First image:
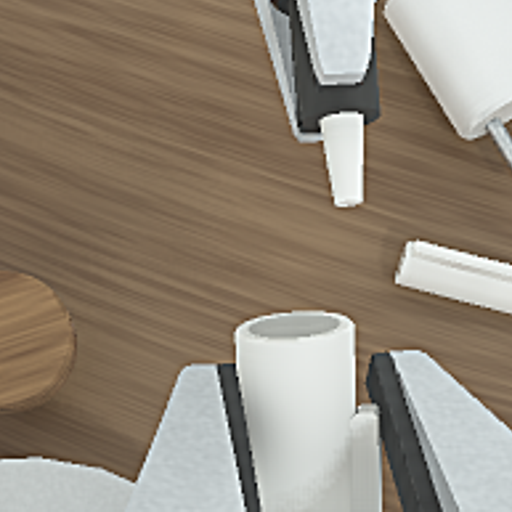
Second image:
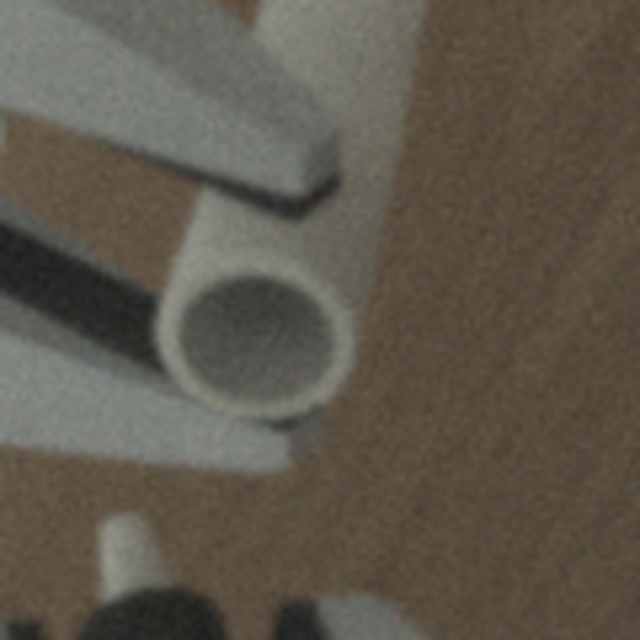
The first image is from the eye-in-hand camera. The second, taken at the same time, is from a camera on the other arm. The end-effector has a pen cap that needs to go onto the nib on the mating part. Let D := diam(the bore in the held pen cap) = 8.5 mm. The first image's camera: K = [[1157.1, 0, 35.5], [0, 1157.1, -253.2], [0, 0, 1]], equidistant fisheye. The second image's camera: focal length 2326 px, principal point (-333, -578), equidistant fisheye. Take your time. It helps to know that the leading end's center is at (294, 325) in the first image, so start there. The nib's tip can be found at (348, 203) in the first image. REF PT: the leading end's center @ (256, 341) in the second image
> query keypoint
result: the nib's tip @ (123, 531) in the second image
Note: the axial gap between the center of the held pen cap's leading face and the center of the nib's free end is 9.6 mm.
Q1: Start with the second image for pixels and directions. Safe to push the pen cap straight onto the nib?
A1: Not yet. Tilt the pen cap's back end 20 deg left and 9 deg closer to the camera, pivoting on its leading end. Move the pen cap 9 mm left and 1 mm farther from the camera. Then guide it straight on.
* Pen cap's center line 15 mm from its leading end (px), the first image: (298, 473)
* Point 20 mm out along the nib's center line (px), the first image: (363, 429)
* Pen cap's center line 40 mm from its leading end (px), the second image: (344, 8)
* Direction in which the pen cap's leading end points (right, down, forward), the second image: [-0.37, 0.22, -0.90]
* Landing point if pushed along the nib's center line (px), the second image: (296, 455)
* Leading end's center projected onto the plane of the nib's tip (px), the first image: (289, 226)

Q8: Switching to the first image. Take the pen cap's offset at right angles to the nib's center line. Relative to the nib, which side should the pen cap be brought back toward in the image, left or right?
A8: Right

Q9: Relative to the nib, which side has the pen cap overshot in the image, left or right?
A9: Left
